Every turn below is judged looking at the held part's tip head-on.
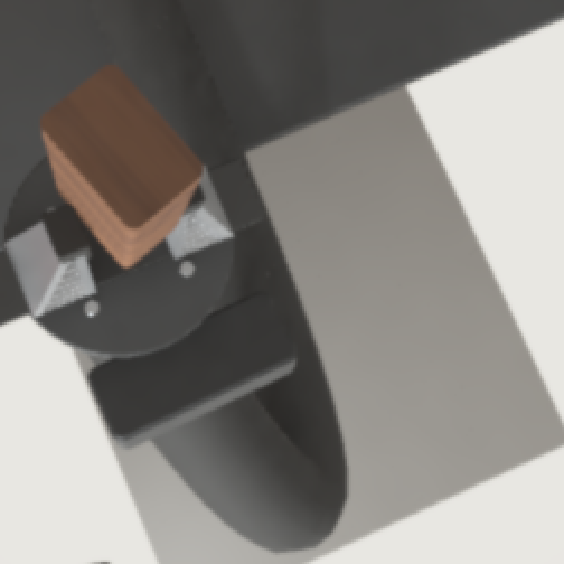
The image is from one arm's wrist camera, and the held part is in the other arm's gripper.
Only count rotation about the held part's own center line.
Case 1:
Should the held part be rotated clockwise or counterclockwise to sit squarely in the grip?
clockwise

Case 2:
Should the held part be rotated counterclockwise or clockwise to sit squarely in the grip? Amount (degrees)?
clockwise, 18.3 deg
